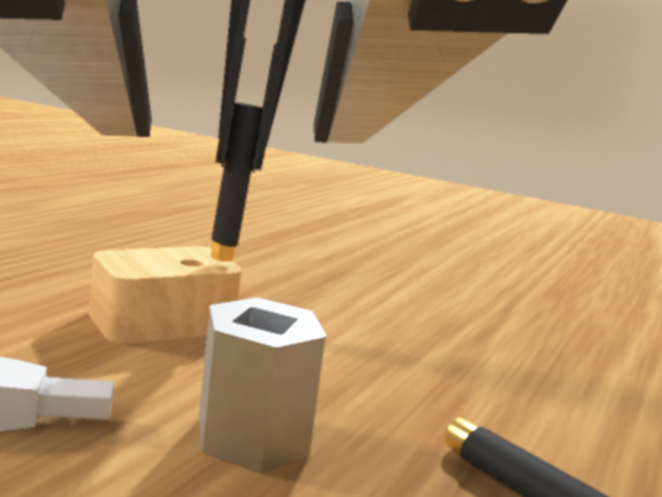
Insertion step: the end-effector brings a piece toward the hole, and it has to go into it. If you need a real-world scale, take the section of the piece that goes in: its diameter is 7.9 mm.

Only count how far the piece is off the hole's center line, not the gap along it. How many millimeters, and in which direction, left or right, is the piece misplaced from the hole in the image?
9.9 mm, right
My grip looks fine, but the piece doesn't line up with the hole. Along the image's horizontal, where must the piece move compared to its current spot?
To the left of it.
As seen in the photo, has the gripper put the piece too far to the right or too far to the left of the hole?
It has put it too far to the right.
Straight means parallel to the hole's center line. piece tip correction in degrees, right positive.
4
